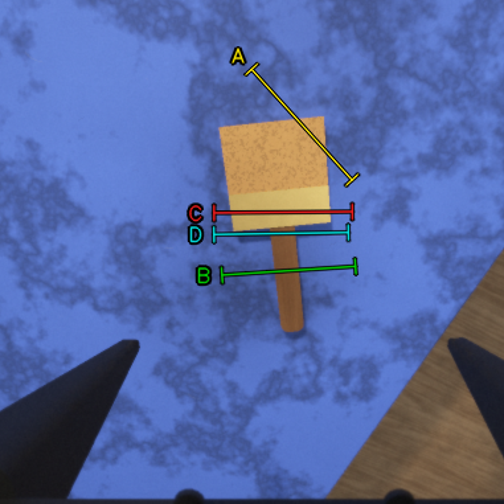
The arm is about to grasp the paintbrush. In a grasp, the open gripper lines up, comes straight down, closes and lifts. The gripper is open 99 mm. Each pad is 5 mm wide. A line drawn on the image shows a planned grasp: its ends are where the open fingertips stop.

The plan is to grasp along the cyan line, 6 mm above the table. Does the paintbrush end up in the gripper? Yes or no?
Yes
